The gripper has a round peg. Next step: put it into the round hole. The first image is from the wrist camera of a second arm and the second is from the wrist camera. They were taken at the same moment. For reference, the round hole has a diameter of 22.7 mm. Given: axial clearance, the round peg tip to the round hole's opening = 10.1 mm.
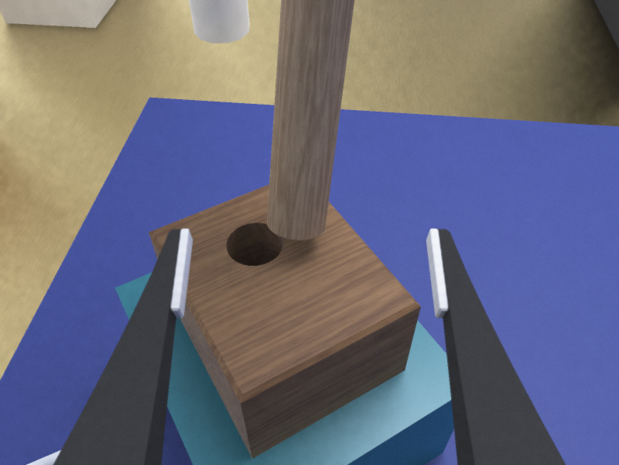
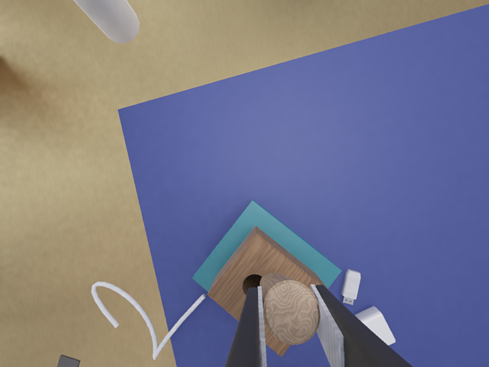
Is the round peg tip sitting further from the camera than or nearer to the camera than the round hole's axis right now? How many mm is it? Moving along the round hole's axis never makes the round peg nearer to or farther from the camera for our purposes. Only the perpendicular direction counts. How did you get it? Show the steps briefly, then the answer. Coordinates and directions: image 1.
Image 1: tip at [295, 226], round hole at [254, 243]
Image 2: tip at [272, 285], round hole at [254, 286]
Let g be the gap along the axis, d the offset away from image 1's camera, and s the offset to the right in image 1
s ≈ 16.5 mm
In image 1 it looks 4.7 mm out along the axis: 0.66 g + 0.75 d - 0.04 s = 4.7
In image 2 it looks -1.5 mm out along the axis: 0.39 g - 0.82 d - 0.41 s = -1.5
Solving: g = 10.0 mm, d = -1.7 mm
Answer: nearer, 1.7 mm

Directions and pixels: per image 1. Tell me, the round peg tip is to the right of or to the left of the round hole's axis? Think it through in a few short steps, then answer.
Tip at [295, 226], round hole at [254, 243]
Gap along the axis ≈ 10.1 mm
Pushed straight in, it lands at [296, 243]
Its miss has a component of 41.5 px to the right
Scale that way ≈ 2.52 px/mm
Offset = 41.5 / 2.52 = 16.5 mm
Answer: right

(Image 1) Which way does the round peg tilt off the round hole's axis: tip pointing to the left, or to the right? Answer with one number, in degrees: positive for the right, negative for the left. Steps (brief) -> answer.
Tip at [295, 226]
50 mm back along its center line: [308, 99]
If it were straight, that would be at [292, 119]
The difference has a component of 19.3 px to the right
At about 3.05 px/mm, that's 19.3 / 3.05 = 6.3 mm
Its rear end leans asin(6.3 / 50) = 7° that way, so its tip points to the left
Answer: -7

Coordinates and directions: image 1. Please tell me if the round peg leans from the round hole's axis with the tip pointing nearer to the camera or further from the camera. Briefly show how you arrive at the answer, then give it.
If it were straight, the round peg would be seen about 43° from end-on
It's seen about 59° from end-on
Its rear end leans 59 - 43 = 16° further from the camera, so its tip points nearer to the camera
Answer: nearer

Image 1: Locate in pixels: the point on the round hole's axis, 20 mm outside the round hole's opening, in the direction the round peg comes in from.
[250, 208]

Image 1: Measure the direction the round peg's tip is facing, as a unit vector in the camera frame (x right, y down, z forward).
[-0.10, 0.85, 0.52]

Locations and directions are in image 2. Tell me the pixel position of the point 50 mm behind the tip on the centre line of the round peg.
[278, 292]

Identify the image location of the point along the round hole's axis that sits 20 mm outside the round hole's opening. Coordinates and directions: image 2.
[254, 297]

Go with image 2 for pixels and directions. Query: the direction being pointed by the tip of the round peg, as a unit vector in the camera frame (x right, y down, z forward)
[0.05, 0.35, 0.93]

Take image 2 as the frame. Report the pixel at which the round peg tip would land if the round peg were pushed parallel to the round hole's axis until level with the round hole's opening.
[271, 280]

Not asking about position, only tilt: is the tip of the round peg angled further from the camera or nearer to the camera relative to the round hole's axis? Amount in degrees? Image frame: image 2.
further, 17°

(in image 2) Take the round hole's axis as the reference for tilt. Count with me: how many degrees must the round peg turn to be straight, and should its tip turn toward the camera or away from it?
17 degrees, toward the camera.
